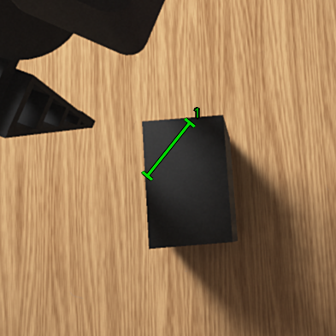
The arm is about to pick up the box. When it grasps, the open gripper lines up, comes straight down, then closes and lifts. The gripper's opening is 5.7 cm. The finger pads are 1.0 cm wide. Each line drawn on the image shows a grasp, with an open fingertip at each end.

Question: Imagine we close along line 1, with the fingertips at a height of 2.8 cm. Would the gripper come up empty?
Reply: Yes.
